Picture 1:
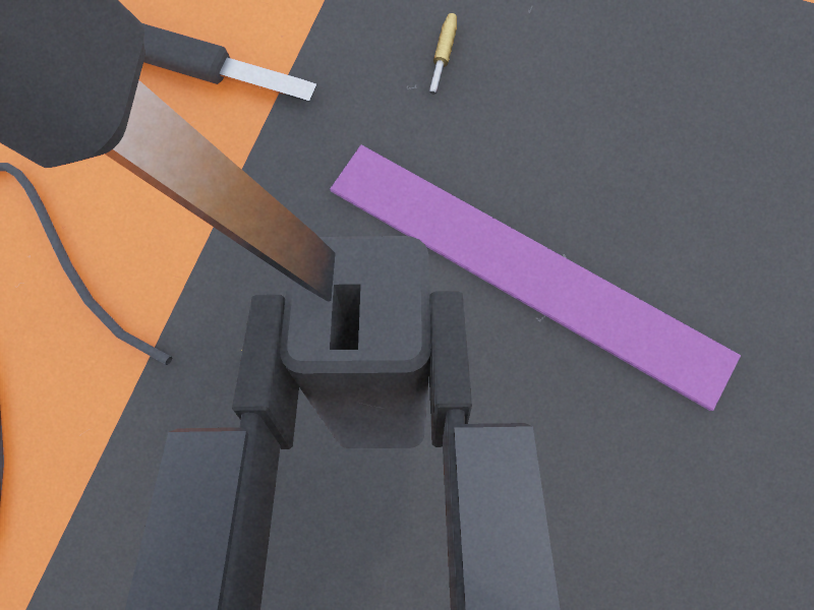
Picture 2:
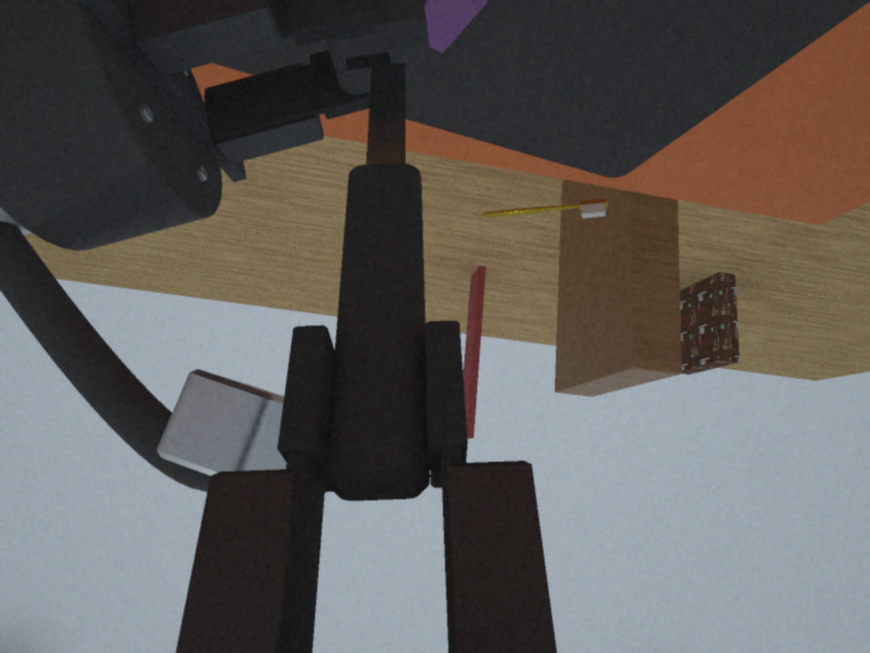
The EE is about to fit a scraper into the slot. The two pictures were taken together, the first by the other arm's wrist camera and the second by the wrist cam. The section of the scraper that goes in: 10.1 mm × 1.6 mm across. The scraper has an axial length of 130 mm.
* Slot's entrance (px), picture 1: [345, 316]
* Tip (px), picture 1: [331, 276]
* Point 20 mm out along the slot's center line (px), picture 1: [330, 264]
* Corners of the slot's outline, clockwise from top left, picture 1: [333, 284], [360, 284], [358, 349], [329, 349]
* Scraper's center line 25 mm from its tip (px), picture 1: [250, 214]
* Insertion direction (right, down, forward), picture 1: [0.02, 0.44, 0.90]
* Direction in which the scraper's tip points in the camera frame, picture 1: [0.36, 0.33, 0.87]
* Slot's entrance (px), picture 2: [367, 61]
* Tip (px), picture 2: [388, 65]
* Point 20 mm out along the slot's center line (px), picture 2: [375, 118]
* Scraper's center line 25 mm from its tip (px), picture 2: [387, 116]
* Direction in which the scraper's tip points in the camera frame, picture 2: [-0.03, -0.83, 0.56]
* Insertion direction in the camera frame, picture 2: [-0.13, -0.96, 0.24]
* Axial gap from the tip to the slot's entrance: 4 mm
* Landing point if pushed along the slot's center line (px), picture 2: [386, 52]
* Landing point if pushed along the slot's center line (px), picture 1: [334, 287]

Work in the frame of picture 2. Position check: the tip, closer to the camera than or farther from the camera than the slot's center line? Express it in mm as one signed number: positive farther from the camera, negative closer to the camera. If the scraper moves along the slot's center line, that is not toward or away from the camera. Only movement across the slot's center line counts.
-3

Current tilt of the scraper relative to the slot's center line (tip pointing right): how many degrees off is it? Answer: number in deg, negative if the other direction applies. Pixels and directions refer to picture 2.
6

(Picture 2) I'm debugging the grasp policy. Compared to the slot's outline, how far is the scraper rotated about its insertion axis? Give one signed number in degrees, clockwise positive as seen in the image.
3°

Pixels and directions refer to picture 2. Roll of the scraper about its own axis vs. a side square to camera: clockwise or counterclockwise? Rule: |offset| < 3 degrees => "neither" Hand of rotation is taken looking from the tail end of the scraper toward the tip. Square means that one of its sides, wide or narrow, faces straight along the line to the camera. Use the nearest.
Counterclockwise

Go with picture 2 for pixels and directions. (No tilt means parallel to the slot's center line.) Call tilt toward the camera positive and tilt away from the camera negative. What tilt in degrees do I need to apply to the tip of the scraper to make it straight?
+20°
